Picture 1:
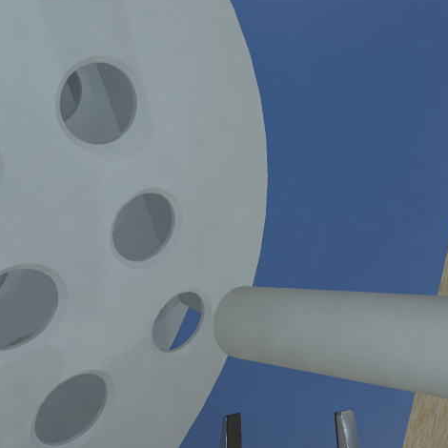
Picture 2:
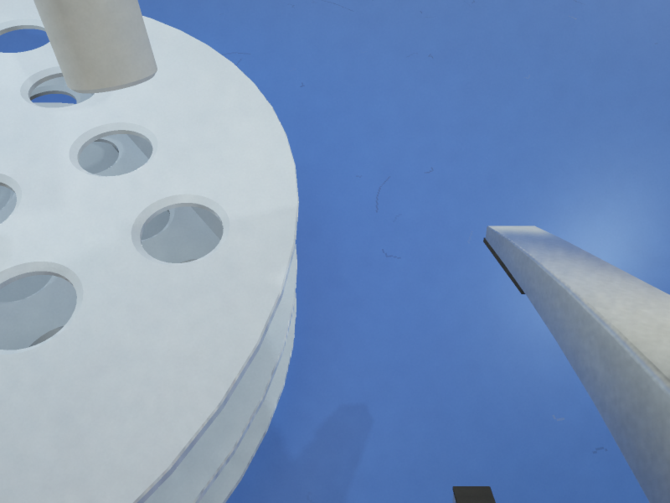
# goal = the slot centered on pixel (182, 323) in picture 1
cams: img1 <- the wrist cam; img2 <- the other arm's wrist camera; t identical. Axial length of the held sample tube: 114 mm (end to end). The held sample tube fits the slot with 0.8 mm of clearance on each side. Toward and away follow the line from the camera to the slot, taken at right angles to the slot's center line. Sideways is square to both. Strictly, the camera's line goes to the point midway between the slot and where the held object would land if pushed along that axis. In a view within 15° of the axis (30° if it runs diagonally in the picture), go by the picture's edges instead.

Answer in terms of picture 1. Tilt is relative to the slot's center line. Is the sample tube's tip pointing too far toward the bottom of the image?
Yes
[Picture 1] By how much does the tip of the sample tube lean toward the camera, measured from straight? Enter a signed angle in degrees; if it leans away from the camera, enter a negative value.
-16°
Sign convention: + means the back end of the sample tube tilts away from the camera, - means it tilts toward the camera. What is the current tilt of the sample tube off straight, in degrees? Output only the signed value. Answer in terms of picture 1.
-16
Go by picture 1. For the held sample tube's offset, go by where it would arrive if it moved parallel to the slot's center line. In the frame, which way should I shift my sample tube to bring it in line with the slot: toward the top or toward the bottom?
bottom
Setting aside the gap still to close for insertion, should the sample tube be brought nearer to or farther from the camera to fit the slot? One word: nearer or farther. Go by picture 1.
farther
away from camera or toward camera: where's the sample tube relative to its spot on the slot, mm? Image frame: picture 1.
toward camera, 16 mm
